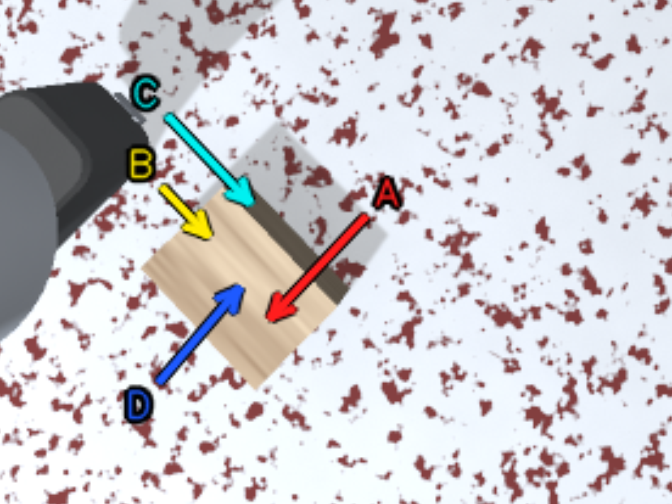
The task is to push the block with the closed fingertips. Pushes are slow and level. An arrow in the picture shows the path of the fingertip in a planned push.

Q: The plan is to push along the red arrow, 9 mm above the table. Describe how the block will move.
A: It slides, and turns clockwise by about 45° (seen from above).
